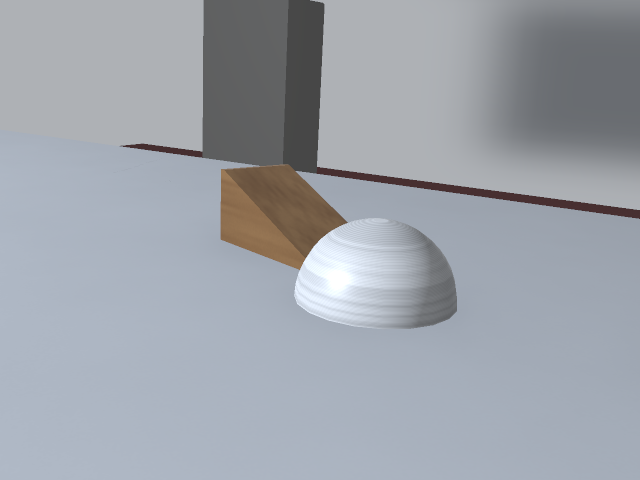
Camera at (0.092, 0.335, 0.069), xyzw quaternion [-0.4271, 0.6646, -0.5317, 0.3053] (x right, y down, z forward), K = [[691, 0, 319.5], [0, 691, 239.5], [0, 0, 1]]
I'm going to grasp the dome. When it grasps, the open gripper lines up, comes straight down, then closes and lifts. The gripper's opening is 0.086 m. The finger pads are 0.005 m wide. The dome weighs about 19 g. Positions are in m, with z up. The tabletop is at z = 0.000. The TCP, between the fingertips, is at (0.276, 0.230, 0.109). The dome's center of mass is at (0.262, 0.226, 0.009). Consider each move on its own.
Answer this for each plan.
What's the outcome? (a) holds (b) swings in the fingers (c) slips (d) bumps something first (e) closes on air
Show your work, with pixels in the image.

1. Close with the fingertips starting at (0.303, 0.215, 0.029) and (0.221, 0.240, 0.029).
Open fingertips: (349, 180) and (424, 243)
Their height above the table: 0.029 m
Way in: clear.
Between the pads: nothing. They close 0.004 m short of it.
Answer: e

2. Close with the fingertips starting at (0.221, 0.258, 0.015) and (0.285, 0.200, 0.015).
Open fingertips: (355, 307) and (408, 228)
Their height above the table: 0.015 m
Way in: clear.
The fingers overlap it by 0.009 m from their tips.
They meet a corner or a slope.
That's too steep for friction to hold.
Answer: c
